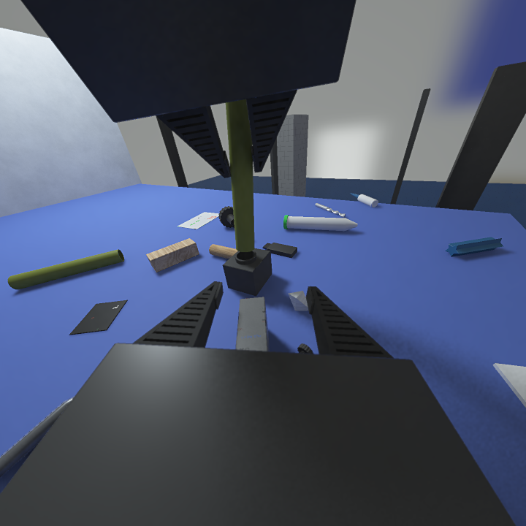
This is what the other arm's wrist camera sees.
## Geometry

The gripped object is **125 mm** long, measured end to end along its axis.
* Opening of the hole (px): (245, 254)
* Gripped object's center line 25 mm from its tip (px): (244, 225)
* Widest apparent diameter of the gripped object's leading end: 19 px
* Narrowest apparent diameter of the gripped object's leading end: 8 px
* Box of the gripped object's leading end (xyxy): [236, 244, 254, 252]
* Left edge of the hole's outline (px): (236, 256)
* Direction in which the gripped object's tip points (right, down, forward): [0.00, 0.88, 0.48]
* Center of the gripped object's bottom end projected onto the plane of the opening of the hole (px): (246, 254)

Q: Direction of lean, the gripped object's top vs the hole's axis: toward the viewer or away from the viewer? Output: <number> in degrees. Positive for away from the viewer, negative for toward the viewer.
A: 5

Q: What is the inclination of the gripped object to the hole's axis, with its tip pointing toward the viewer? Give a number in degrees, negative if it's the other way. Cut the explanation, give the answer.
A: 5

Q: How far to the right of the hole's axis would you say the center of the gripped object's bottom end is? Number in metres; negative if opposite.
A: 0.001

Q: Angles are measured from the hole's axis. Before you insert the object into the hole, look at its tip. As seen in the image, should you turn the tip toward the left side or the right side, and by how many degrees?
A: The right side, 6 degrees

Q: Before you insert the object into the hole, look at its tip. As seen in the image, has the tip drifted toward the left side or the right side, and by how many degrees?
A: The left side, 6 degrees
